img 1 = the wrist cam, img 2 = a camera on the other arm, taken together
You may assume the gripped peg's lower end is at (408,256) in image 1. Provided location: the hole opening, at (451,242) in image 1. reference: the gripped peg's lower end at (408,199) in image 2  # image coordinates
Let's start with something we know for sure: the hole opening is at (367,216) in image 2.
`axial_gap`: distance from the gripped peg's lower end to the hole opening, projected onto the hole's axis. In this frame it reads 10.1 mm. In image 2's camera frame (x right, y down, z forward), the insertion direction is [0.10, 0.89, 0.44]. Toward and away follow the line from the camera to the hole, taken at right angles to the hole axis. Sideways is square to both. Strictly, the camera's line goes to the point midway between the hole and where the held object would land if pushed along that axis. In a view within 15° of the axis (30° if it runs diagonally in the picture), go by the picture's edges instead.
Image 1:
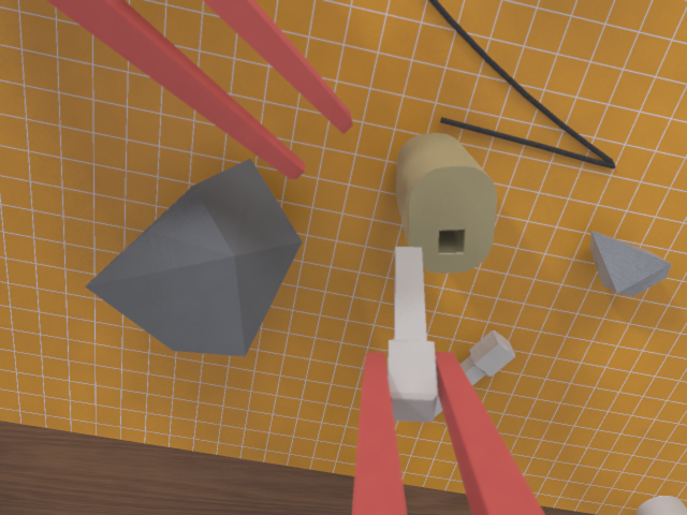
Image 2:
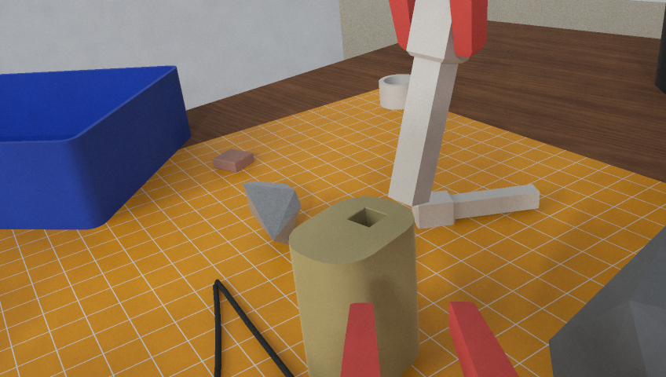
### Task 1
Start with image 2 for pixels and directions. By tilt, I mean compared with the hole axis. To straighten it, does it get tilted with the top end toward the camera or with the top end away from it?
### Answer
Top toward

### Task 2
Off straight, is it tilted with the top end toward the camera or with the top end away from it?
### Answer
Top away

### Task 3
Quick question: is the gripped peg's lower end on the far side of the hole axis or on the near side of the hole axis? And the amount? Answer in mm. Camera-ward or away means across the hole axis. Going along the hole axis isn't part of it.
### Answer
near side, 10 mm

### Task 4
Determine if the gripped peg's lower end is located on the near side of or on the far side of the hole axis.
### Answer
near side

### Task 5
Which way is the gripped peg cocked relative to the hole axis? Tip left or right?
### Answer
left

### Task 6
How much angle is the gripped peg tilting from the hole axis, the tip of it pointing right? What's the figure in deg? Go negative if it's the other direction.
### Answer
-13

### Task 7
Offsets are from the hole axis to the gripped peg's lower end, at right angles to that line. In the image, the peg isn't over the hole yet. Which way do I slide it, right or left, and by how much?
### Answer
Left, 12 mm

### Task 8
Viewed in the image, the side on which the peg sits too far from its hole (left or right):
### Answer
Right
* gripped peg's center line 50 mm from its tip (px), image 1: (410,394)
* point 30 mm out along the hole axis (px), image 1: (471,286)
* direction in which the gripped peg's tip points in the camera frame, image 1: [0.08, -0.66, 0.75]
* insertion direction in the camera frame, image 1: [0.01, -0.43, 0.90]
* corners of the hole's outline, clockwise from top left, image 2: (347,218), (365,207), (387,214), (369,226)
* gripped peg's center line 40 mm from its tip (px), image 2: (438,48)
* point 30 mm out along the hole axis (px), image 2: (359,119)
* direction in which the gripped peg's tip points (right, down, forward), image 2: [-0.15, 0.94, 0.31]
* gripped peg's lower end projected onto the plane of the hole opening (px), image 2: (409,231)
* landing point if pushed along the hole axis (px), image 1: (404,243)
